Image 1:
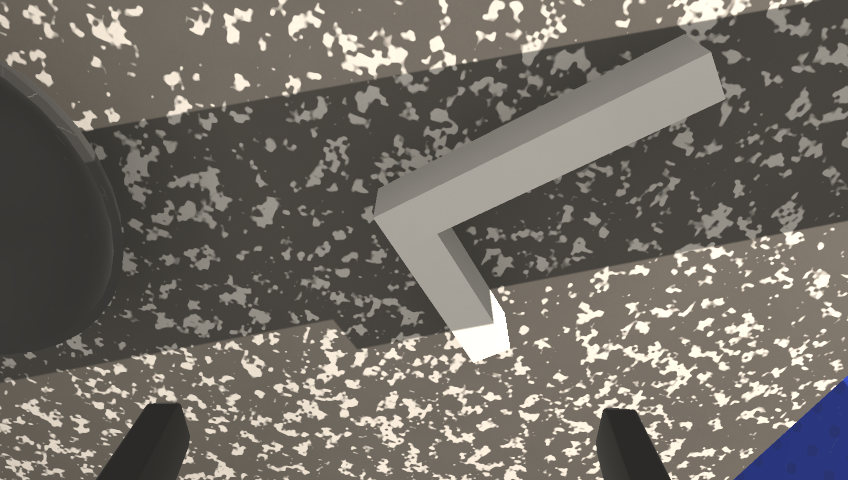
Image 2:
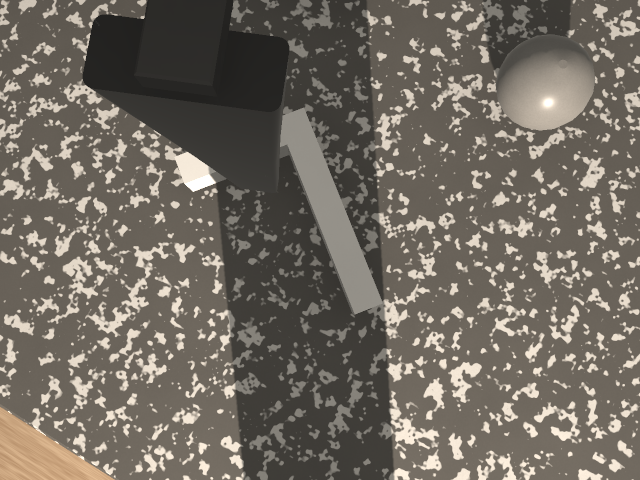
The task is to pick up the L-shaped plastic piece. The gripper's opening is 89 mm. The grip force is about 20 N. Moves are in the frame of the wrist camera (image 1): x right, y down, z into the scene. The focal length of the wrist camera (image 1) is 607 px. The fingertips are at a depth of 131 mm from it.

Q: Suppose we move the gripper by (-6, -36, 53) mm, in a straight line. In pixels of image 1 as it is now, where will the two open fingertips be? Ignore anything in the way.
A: (233, 250) and (527, 254)

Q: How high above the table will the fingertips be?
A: 35 mm

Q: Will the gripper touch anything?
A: No.
